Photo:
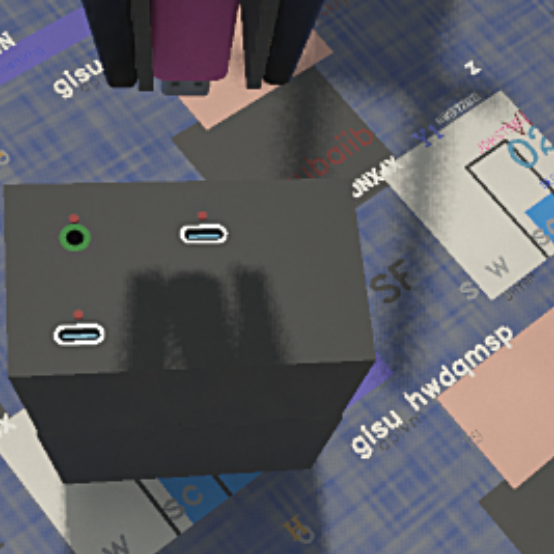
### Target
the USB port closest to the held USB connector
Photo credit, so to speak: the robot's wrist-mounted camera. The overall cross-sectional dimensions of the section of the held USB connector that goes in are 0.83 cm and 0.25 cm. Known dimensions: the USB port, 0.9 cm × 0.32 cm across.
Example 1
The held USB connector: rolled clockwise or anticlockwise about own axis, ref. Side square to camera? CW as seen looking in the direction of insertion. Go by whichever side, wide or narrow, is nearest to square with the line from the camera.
anticlockwise
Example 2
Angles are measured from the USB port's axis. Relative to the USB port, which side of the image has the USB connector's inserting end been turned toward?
Left
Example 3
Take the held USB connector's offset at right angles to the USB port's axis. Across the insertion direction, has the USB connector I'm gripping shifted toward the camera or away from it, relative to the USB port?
It has shifted away from the camera.
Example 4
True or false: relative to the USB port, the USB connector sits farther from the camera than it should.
True
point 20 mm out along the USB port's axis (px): (207, 176)
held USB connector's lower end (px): (185, 90)
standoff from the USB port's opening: 3.87 cm
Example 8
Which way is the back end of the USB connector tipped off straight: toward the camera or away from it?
The back end is tipped toward the camera.
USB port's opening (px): (203, 234)
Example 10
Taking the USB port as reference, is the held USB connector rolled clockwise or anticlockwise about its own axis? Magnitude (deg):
0°
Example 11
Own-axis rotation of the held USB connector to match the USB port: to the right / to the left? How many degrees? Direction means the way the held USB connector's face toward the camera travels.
0°
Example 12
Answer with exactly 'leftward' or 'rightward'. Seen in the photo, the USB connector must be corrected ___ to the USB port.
rightward
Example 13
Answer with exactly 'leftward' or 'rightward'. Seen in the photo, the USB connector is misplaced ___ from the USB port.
leftward
